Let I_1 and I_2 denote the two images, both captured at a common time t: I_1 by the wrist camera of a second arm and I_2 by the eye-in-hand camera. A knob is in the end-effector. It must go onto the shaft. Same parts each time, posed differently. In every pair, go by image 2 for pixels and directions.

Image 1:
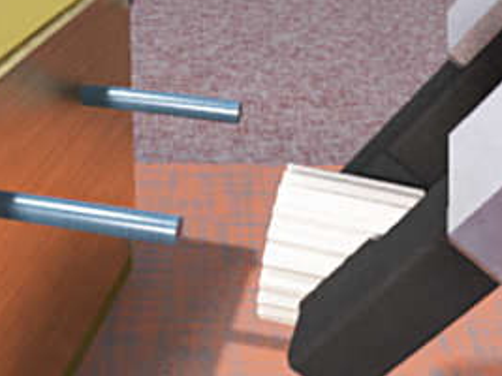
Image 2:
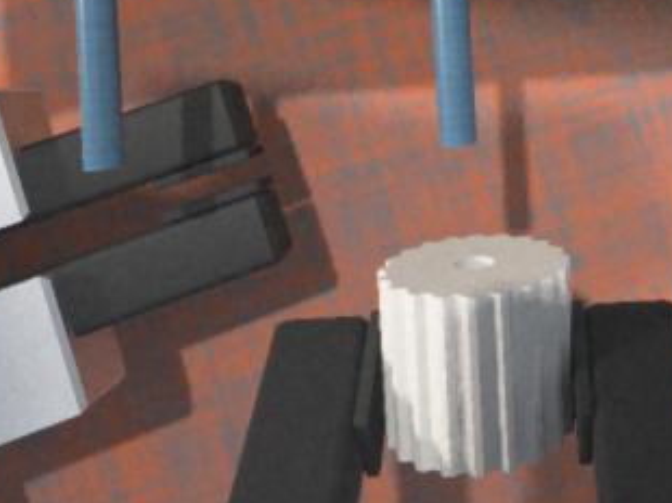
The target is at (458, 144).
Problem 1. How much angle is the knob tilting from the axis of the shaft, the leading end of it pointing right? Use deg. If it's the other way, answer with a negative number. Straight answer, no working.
1
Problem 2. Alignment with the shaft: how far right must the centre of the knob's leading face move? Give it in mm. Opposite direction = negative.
-1.1
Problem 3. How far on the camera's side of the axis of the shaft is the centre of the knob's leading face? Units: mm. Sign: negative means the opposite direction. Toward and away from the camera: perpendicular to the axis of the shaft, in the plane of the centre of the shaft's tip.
0.5
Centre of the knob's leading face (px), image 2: (474, 262)

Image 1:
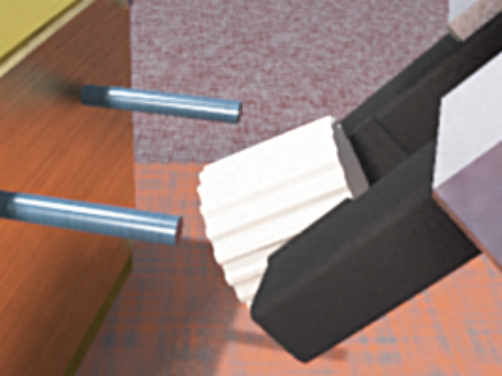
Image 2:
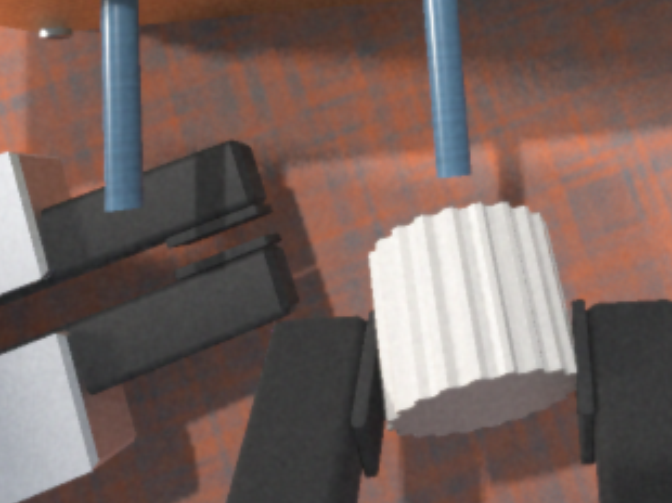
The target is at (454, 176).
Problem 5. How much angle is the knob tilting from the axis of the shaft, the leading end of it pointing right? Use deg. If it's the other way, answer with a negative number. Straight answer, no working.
-5
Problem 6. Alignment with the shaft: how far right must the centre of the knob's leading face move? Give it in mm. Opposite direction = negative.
0.1
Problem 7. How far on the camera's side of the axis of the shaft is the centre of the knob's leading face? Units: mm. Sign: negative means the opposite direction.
0.1
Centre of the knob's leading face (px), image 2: (459, 244)

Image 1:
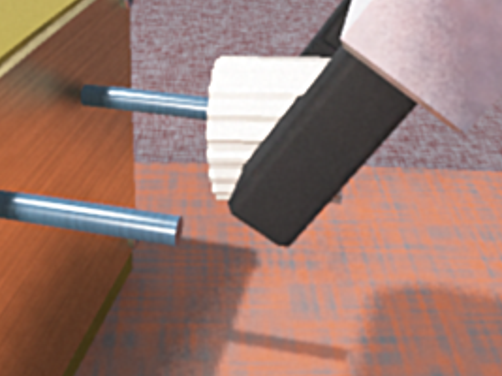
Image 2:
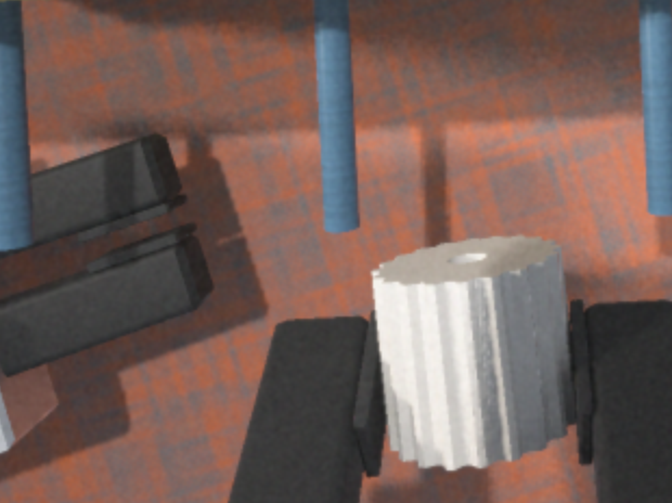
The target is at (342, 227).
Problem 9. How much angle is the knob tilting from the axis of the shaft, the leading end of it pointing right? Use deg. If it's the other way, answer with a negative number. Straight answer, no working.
-3
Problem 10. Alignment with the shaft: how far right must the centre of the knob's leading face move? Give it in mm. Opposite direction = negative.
-17.1
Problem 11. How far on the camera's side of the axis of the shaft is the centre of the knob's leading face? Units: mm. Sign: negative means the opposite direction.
13.1
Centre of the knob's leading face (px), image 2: (467, 258)

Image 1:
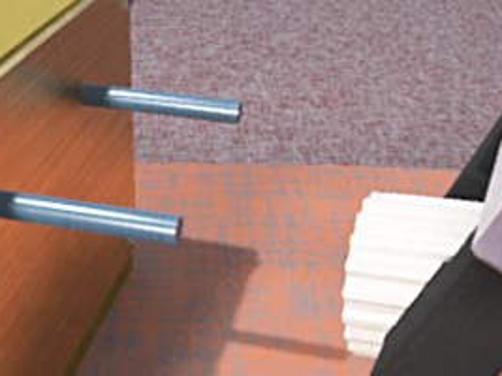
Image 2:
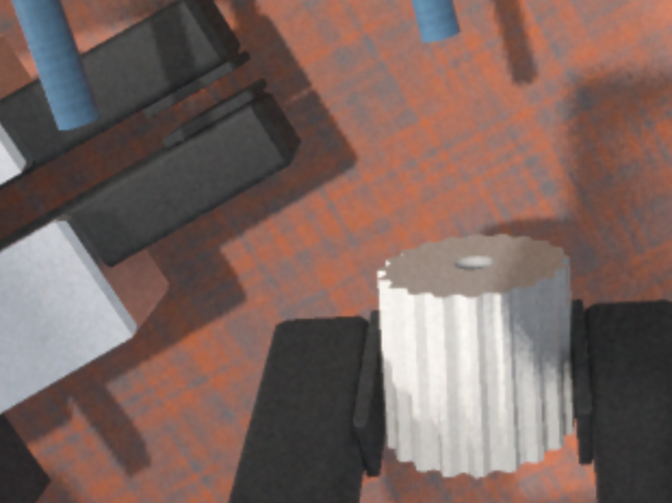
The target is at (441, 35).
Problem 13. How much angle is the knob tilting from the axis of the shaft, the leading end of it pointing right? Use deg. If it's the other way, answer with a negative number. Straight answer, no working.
12
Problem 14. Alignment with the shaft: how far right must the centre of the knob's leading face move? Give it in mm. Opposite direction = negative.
3.7
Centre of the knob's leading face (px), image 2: (474, 262)
